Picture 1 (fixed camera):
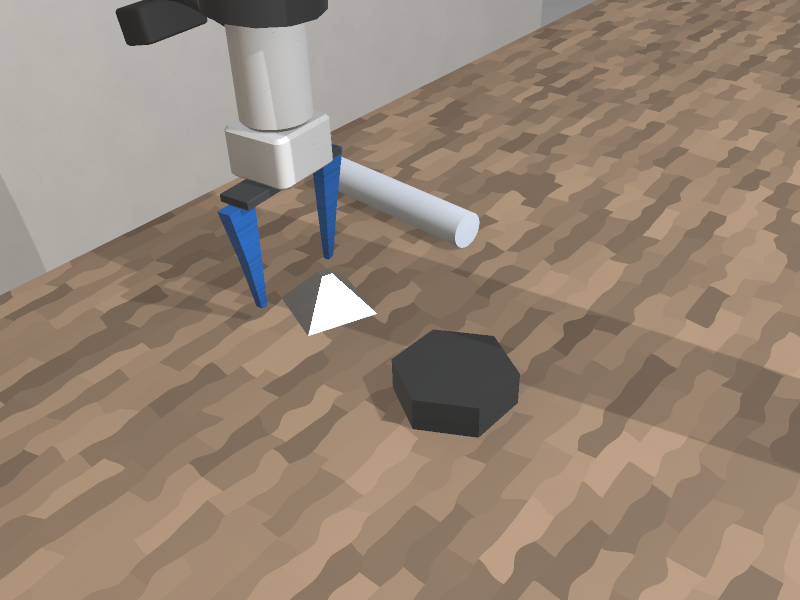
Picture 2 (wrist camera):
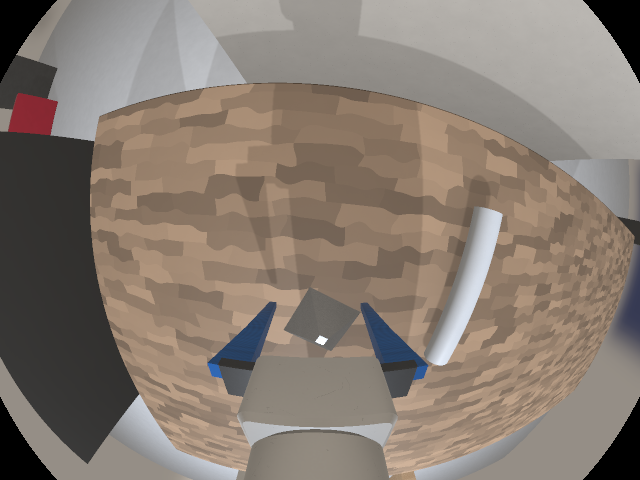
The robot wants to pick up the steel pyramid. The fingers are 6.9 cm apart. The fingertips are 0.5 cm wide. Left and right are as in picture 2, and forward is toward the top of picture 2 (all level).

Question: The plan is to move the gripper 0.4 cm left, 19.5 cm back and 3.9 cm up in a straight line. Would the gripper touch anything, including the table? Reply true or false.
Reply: false
